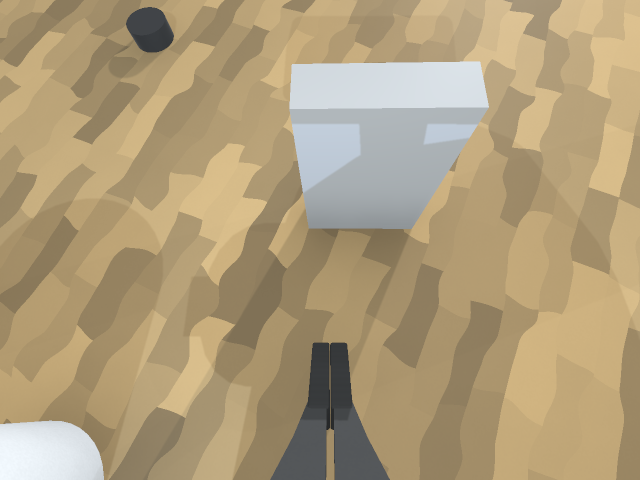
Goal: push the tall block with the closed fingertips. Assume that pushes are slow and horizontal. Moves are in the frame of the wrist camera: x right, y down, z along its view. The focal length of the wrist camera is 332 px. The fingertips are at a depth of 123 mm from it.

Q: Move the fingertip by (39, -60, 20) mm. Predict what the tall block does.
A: It slides, and turns counterclockwise by about 25° (seen from above).

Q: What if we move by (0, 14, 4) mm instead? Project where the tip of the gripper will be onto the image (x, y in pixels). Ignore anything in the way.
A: (329, 386)

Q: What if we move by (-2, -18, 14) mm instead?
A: (323, 297)
